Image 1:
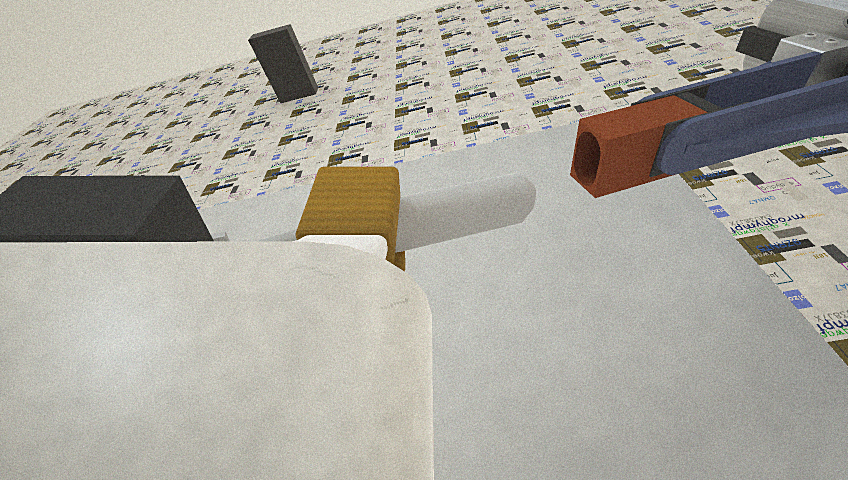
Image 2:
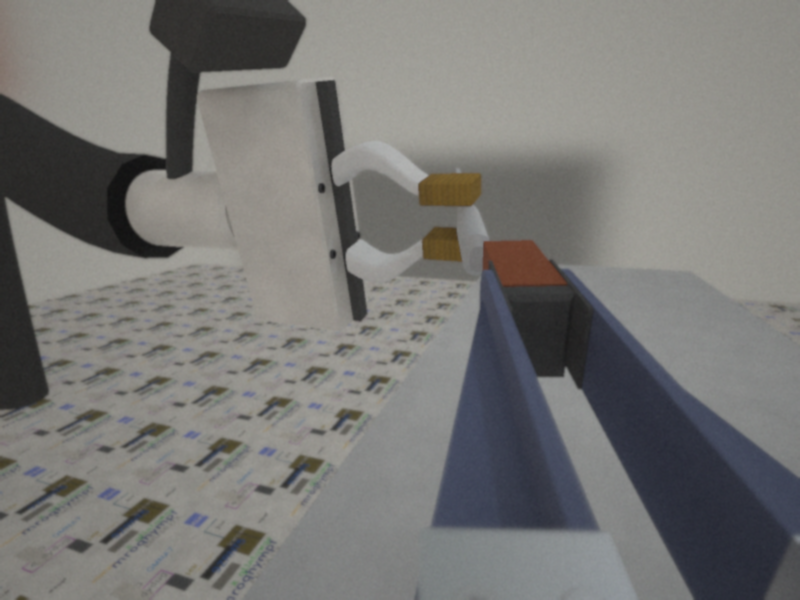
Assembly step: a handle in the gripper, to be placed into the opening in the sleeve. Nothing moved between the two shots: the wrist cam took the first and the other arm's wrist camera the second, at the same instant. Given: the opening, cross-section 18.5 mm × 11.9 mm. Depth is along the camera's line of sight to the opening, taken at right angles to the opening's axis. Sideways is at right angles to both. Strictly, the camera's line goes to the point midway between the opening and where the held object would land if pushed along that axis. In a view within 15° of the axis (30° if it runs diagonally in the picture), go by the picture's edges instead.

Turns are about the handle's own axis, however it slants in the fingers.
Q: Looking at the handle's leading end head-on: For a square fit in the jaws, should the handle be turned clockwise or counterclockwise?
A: counterclockwise

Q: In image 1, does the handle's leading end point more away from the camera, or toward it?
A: away

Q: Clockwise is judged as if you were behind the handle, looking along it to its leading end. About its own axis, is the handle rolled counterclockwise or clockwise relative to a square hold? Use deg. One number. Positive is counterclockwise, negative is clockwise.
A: 2
